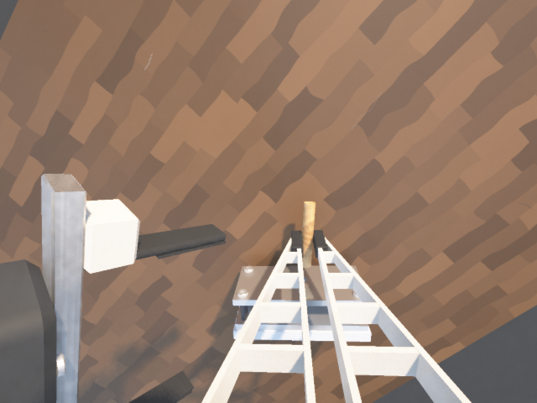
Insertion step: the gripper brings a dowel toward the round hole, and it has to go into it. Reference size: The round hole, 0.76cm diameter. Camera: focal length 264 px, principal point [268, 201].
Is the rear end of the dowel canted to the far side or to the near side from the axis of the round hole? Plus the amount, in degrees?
6° to the far side

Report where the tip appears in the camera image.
[305, 265]

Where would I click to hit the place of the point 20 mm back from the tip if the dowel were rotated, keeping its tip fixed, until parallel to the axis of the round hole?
[305, 238]

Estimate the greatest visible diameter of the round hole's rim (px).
11

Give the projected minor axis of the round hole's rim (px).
7

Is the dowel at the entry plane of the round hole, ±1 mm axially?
no

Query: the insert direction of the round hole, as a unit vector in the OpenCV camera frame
[0.05, 0.95, 0.32]

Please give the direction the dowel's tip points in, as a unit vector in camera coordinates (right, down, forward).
[-0.03, 0.97, 0.24]

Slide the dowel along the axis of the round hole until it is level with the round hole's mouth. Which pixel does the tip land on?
[305, 278]

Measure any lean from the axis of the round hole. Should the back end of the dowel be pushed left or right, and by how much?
Left, 4°

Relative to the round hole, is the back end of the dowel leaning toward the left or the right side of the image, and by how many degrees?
Toward the right side, 4 degrees

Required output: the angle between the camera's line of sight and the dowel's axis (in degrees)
63

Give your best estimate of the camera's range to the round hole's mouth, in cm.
18.9 cm

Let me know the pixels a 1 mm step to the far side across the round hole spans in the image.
0.9

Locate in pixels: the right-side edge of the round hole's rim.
[306, 279]
